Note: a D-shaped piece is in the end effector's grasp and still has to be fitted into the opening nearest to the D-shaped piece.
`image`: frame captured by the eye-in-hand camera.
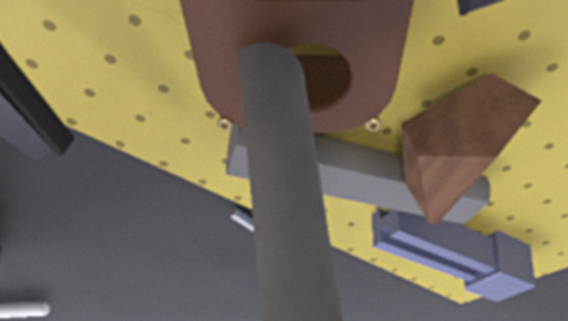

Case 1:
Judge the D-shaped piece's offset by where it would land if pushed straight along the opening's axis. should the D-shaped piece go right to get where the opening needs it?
yes

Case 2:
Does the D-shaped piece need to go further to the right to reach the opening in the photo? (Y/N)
Y

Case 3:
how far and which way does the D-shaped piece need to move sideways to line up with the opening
14 mm right

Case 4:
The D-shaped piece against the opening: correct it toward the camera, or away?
away

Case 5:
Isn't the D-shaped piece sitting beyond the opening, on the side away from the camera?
No

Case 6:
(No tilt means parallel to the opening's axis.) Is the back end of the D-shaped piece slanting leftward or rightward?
It slants rightward.

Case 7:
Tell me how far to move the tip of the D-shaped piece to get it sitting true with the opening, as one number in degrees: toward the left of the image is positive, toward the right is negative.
-6°

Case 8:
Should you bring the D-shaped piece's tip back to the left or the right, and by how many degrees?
The right, 6°

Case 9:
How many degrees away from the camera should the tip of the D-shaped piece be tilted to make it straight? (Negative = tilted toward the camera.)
-8°

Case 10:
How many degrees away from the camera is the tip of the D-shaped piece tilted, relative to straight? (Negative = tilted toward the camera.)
8°

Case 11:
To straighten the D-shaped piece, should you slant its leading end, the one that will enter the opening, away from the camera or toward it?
toward
